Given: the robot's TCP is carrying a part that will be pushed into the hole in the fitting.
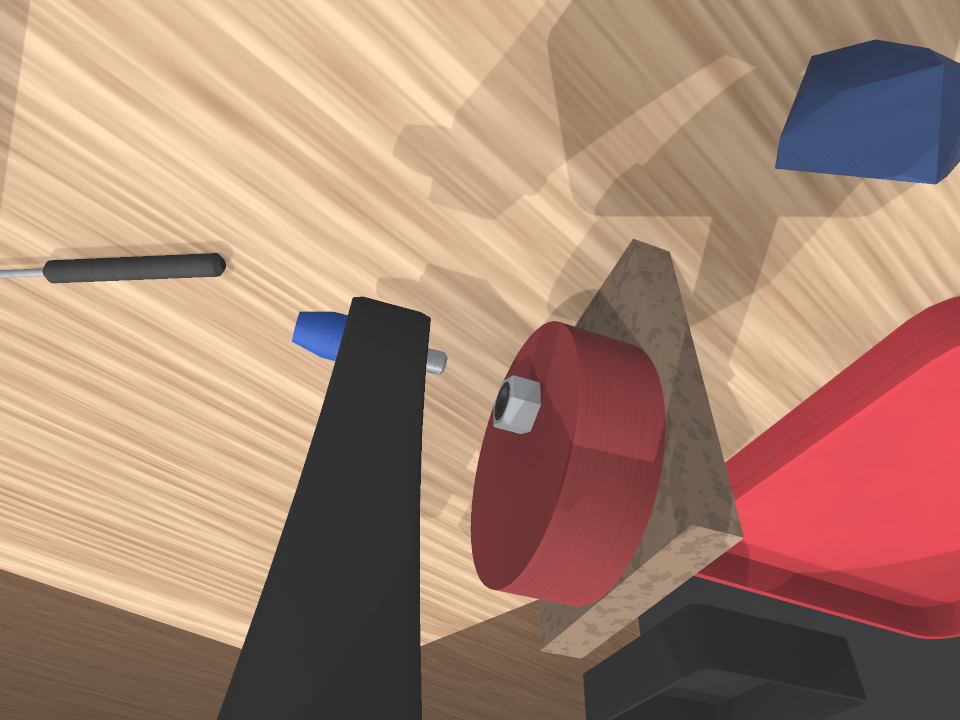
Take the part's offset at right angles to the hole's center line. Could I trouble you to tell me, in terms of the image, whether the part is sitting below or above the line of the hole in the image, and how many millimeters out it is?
Above, 4 mm

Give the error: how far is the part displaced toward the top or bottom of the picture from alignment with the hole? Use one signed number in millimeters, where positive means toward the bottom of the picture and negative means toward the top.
-4 mm

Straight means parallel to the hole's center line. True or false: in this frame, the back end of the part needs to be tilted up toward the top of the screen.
True

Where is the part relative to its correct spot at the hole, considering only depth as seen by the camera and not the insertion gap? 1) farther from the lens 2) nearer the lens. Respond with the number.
1

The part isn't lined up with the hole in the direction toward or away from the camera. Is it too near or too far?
Too far

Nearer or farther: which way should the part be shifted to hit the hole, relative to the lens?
Nearer
